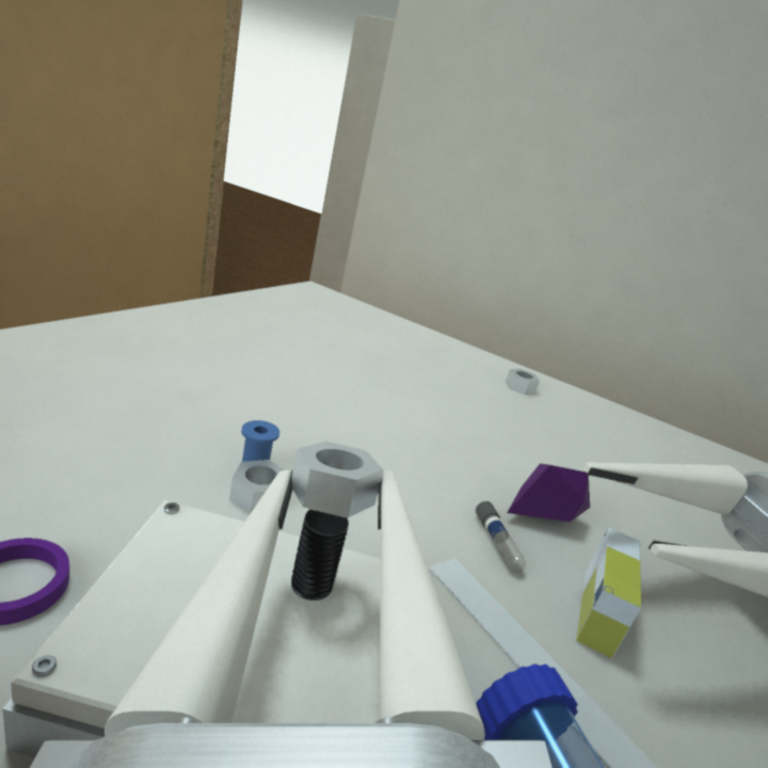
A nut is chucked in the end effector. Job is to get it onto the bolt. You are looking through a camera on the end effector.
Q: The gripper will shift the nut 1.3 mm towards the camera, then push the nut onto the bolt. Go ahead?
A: No. Tilt the nut's upper end 9° towards the camera, pivoting on its bottom. Then make that move, and slide it straight on.
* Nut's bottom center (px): [332, 495]
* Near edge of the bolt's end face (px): [323, 532]
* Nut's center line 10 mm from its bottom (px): [337, 468]
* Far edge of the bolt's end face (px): [330, 506]
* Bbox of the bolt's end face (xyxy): [306, 505, 347, 533]
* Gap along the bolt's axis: 8.9 mm
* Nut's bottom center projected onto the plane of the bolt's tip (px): [327, 516]
